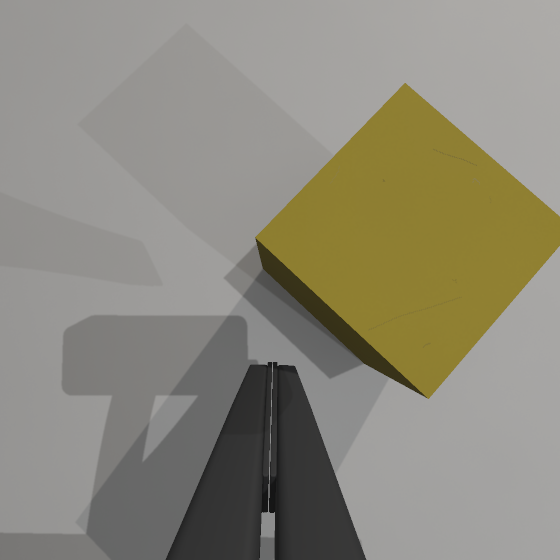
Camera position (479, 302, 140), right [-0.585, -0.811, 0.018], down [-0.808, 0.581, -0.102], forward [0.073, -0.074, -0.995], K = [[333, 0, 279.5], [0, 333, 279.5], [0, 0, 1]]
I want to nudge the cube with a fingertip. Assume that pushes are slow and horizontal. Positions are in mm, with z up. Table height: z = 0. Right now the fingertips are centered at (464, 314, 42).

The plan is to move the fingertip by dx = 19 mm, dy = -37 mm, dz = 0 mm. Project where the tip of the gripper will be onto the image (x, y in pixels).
(336, 250)

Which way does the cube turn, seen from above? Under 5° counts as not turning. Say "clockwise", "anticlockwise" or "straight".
clockwise

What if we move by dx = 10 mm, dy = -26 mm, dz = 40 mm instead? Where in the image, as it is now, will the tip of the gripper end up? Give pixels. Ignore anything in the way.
(358, 286)

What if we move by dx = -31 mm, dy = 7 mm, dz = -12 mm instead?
(312, 465)
